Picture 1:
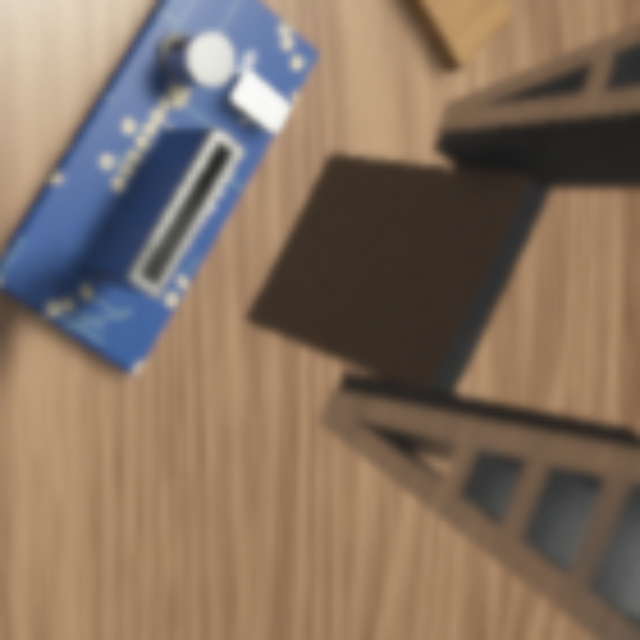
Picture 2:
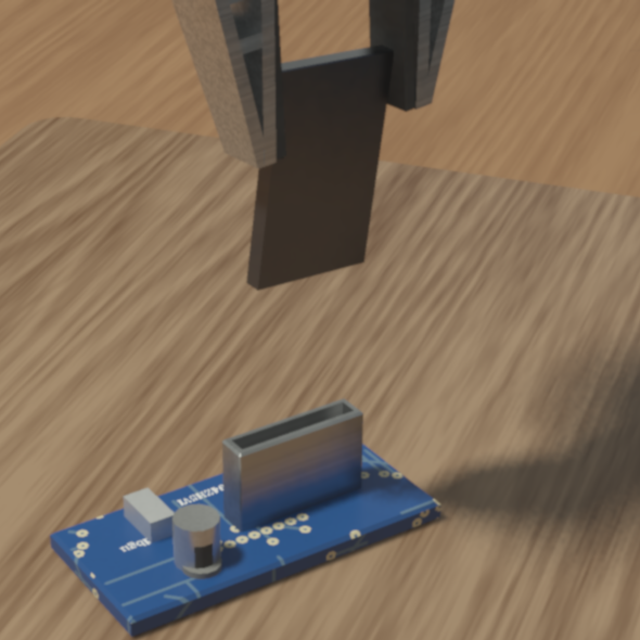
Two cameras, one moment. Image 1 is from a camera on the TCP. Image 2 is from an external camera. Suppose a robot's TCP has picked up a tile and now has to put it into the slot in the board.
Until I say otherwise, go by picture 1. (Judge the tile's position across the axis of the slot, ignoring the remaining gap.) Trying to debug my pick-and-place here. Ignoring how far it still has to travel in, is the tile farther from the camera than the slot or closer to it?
Closer
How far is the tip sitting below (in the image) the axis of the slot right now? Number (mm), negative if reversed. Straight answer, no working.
2.1
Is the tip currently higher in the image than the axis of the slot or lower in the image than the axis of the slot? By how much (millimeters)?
2.1 mm lower
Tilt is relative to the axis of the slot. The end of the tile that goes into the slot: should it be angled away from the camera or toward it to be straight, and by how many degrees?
Toward the camera, 5°
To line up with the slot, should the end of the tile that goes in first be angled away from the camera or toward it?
toward
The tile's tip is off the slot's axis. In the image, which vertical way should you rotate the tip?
Down
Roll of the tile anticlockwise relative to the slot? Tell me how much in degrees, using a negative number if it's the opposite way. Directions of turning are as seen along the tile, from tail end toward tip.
5
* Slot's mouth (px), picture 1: [188, 211]
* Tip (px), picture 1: [296, 240]
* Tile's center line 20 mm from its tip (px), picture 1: [394, 266]
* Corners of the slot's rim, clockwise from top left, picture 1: [218, 137], [235, 151], [156, 287], [138, 274]
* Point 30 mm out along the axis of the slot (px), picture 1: [318, 224]
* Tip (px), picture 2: [306, 273]
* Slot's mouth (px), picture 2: [293, 425]
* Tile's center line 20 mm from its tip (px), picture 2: [320, 155]
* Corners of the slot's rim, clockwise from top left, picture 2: [231, 440], [342, 401], [354, 410], [242, 449]
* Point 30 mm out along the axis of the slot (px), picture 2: [293, 262]
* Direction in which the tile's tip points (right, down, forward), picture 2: [-0.07, 0.86, 0.50]
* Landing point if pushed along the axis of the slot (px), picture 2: [305, 421]
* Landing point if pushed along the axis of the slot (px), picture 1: [179, 226]
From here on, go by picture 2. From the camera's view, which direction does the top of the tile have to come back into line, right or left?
Left
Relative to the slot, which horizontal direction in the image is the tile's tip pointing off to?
Left
